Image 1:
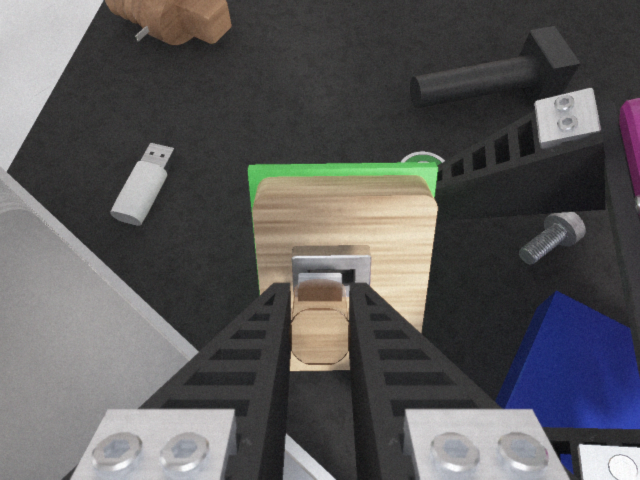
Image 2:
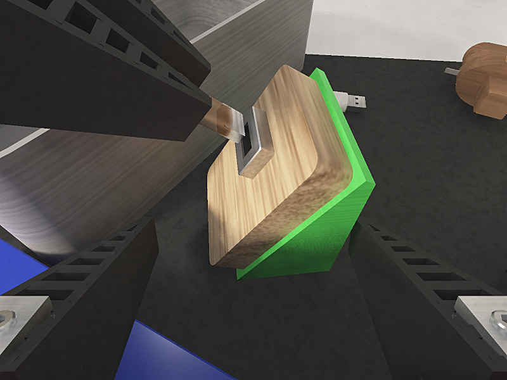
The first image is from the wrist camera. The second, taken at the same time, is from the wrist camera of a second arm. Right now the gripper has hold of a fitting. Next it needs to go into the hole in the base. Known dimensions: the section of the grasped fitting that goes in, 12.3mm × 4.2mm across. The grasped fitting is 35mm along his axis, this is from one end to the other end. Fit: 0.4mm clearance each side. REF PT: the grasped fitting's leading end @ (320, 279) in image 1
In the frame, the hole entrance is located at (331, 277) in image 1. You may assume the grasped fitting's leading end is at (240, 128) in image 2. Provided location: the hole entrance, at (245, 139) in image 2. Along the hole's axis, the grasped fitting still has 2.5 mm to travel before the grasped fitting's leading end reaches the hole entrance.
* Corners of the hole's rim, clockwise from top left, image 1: (309, 271), (353, 270), (353, 284), (309, 284)
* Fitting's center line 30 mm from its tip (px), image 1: (320, 341)
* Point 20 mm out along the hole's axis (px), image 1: (333, 322)
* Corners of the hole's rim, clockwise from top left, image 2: (247, 123), (250, 147), (243, 156), (240, 132)
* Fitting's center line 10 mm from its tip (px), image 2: (217, 116)
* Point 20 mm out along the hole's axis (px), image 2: (194, 120)
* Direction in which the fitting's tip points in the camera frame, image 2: [0.78, 0.31, 0.54]
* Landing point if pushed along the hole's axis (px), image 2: (246, 130)
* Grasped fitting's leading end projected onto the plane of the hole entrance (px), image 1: (319, 274)
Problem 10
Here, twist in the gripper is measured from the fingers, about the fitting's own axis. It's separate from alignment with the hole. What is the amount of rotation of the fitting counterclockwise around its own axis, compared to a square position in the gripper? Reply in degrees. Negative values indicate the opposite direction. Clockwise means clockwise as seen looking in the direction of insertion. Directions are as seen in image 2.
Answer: 0
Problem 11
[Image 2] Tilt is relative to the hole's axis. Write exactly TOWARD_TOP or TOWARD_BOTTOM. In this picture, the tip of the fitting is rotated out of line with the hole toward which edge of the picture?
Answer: TOWARD_BOTTOM
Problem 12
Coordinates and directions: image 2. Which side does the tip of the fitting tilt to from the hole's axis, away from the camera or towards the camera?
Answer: Away
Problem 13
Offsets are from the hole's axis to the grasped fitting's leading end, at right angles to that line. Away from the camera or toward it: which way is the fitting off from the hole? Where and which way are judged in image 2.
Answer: away
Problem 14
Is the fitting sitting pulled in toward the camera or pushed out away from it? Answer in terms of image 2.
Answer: Pushed out away from the camera, 2 mm.
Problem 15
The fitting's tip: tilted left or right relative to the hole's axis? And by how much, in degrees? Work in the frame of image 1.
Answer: 0°
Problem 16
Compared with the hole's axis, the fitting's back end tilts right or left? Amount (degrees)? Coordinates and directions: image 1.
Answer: 0°
